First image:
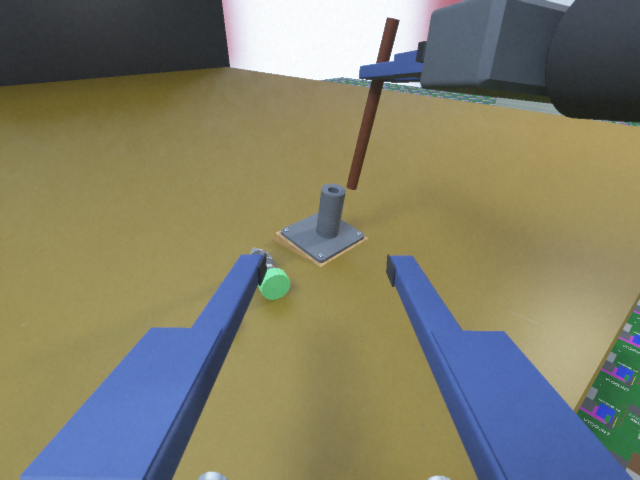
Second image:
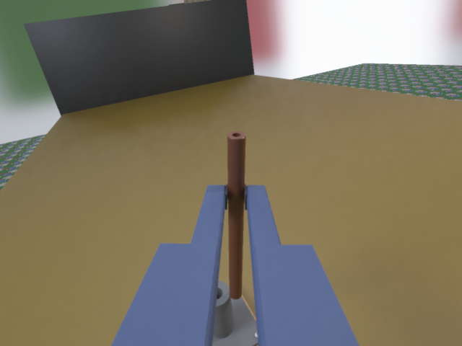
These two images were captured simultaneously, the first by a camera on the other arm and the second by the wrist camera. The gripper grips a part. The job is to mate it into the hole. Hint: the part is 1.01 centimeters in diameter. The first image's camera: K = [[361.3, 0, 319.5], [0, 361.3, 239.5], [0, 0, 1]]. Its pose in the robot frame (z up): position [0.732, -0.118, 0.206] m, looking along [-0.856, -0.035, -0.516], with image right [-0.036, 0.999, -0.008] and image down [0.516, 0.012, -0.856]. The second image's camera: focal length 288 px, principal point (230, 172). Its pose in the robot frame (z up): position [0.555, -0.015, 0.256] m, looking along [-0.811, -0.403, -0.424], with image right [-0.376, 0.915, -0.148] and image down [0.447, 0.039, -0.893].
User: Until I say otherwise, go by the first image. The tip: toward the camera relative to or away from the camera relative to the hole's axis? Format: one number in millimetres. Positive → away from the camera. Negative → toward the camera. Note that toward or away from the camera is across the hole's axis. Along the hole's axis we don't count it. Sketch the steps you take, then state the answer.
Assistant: The first image: tip at (351, 187), hole at (333, 189)
The second image: tip at (235, 293), hole at (215, 292)
Let g be the gap along the axis, d the offset away from the first image's camera, and s the offset to the right in the first image
s ≈ 16.4 mm
In the first image it looks 4.6 mm out along the axis: 0.87 g + 0.49 d - 0.01 s = 4.6
In the second image it looks 15.2 mm across the axis (right is positive): 0.62 d + 0.79 s = 15.2
Solving: g = 3.4 mm, d = 3.6 mm
Answer: 3.6
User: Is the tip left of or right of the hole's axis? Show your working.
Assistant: Tip at (351, 187), hole at (333, 189)
Gap along the axis ≈ 3.4 mm
Pushed straight in, it lands at (350, 190)
Its miss has a component of 17.2 px right
Scale that way ≈ 1.05 px/mm
Offset = 17.2 / 1.05 = 16.4 mm
Answer: right
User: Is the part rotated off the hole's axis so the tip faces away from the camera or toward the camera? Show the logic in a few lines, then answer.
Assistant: If it were straight, the part would be seen about 61° from end-on
It's seen about 65° from end-on
Its rear end leans 65 - 61 = 4° away from the camera, so its tip points toward the camera
Answer: toward
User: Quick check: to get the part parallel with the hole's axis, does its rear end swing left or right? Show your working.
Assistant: Tip at (351, 187)
50 mm back along its center line: (364, 136)
If it were straight, that would be at (360, 136)
The difference has a component of 3.3 px right
At about 1.15 px/mm, that's 3.3 / 1.15 = 2.9 mm
Its rear end leans asin(2.9 / 50) = 3° that way, so its tip points left
Answer: left
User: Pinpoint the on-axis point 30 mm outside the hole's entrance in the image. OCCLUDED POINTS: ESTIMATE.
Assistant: (337, 160)
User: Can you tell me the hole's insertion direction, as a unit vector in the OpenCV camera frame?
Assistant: [-0.11, 0.79, 0.61]
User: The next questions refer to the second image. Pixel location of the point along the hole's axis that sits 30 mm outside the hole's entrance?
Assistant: (211, 269)
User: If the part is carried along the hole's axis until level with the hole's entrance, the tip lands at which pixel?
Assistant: (235, 296)
